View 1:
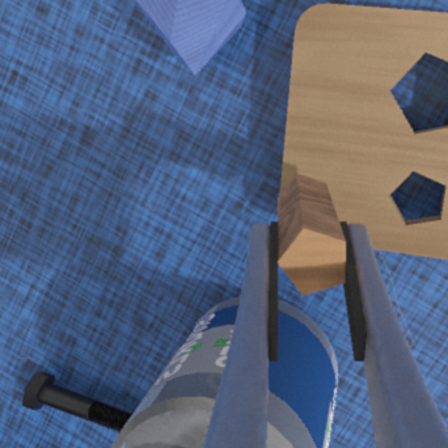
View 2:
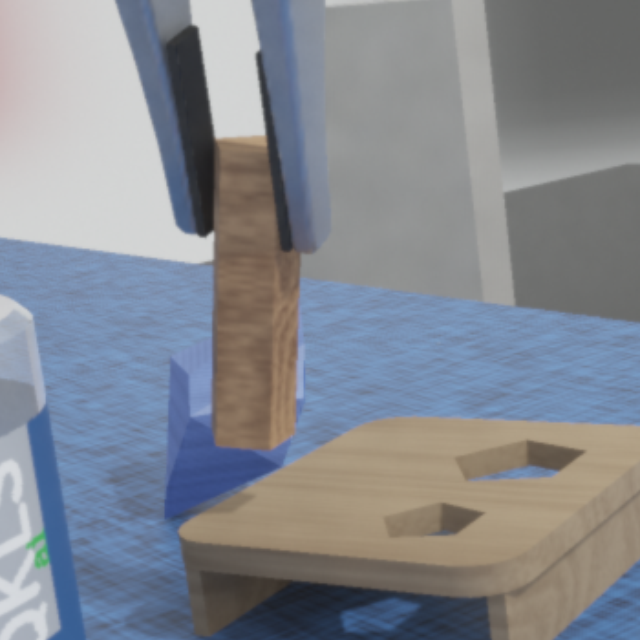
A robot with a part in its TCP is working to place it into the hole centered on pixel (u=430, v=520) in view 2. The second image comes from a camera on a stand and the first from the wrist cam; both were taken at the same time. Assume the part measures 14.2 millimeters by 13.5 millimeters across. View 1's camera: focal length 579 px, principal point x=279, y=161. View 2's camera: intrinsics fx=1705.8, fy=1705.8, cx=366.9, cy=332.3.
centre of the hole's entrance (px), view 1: x=418, y=199
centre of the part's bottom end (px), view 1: x=304, y=197
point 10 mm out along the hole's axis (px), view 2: x=423, y=459

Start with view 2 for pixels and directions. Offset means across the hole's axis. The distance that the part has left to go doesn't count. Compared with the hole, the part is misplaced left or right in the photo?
Left

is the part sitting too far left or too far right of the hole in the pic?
too far left
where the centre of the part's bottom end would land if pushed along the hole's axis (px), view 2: x=260, y=508
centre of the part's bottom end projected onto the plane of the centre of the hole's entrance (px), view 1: x=310, y=187
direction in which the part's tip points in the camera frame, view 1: [0.00, -0.20, 0.98]

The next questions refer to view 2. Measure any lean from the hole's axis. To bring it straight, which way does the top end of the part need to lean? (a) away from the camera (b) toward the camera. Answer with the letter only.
a

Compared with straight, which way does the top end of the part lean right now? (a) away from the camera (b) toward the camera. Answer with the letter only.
b

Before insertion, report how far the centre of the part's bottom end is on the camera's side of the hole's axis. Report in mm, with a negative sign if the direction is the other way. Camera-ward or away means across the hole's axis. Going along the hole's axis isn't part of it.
-17

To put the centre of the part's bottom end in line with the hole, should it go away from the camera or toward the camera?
toward
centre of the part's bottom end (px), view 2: x=250, y=435
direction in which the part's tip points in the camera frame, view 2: [-0.04, 0.95, 0.30]
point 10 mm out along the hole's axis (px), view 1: x=420, y=208

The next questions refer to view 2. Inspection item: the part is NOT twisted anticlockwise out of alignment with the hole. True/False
False

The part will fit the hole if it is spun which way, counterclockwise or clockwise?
clockwise
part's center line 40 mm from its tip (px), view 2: x=255, y=198

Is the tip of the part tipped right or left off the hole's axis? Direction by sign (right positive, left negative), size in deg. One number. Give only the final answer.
-9

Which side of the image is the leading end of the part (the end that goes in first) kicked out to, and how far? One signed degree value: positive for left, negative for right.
9°

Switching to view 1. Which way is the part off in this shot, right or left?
It's off to the left.

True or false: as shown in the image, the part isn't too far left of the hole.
False

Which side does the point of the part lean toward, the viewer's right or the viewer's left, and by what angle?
The viewer's left, 11°

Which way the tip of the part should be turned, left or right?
It should be turned to the right.

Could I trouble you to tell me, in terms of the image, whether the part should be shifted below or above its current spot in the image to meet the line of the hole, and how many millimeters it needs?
Below, 2 mm
